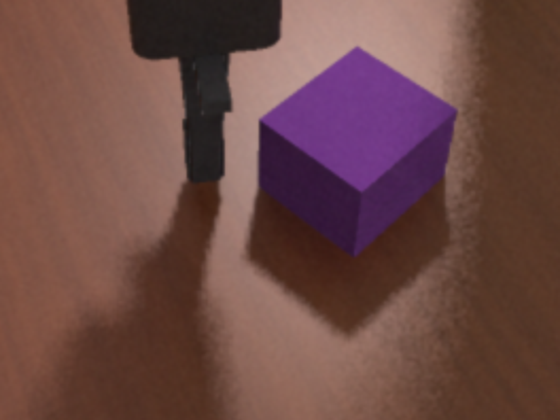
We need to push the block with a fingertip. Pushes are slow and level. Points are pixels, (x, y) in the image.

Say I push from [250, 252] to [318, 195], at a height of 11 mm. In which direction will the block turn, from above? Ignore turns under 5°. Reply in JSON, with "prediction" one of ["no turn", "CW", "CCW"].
{"prediction": "no turn"}
